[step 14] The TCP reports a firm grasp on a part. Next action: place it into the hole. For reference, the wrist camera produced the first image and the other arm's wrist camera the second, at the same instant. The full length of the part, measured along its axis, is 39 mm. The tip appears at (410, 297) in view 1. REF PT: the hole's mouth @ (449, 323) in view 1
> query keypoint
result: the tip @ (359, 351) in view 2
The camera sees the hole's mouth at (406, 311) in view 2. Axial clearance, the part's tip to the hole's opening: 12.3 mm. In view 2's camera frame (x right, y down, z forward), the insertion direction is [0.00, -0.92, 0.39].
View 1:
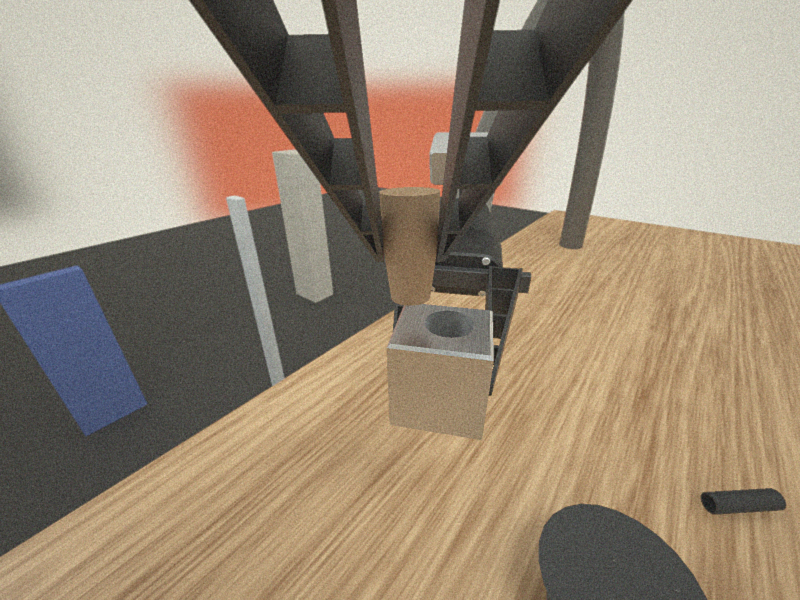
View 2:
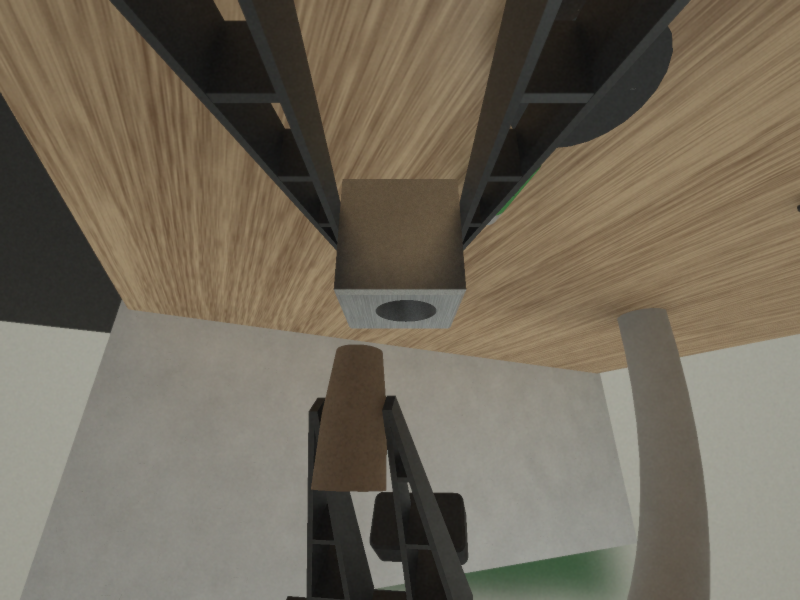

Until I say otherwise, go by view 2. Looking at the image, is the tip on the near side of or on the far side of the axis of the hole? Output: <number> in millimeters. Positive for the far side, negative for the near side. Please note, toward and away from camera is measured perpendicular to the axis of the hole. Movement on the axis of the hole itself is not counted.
4
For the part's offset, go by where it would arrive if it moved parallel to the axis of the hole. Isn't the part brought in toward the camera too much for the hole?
No
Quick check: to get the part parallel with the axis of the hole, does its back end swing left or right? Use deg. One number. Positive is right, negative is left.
2
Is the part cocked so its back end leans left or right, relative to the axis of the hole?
Left
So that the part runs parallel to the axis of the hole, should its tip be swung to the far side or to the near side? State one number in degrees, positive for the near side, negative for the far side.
3
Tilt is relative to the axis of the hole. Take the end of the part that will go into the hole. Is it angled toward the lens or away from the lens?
Away from the lens
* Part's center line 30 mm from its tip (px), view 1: (409, 217)
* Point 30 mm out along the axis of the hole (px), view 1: (453, 251)
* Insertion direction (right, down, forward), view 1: [0.01, 0.87, 0.49]
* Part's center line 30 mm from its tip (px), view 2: (351, 454)
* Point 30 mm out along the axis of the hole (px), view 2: (406, 408)
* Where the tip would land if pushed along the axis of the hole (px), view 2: (361, 315)
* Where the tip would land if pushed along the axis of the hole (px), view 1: (410, 324)
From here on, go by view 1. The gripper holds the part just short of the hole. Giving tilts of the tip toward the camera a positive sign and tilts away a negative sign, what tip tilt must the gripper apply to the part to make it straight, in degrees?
-4°
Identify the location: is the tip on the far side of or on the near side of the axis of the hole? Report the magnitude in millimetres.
Near side, 2 mm
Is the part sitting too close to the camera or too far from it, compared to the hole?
Too close
